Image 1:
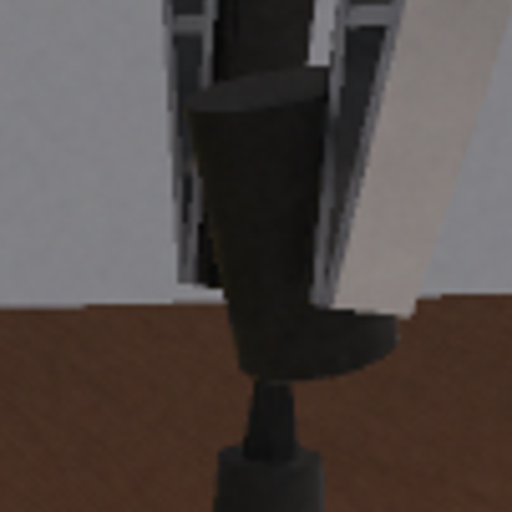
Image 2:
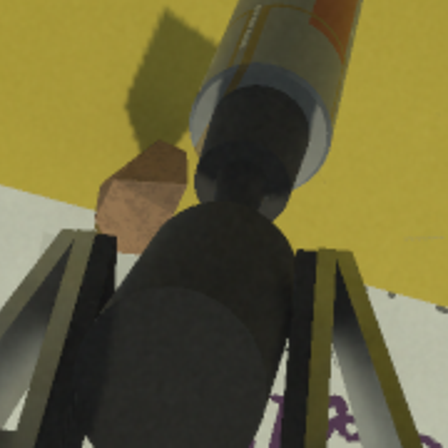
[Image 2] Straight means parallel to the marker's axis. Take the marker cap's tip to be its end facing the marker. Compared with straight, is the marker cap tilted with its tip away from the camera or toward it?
It's tilted with its tip away from the camera.
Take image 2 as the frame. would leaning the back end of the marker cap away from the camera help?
yes
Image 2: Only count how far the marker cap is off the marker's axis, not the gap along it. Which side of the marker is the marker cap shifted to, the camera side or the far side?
The far side, 5.6 mm.
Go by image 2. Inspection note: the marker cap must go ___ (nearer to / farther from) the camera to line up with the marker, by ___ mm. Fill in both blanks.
Nearer to, 5.6 mm
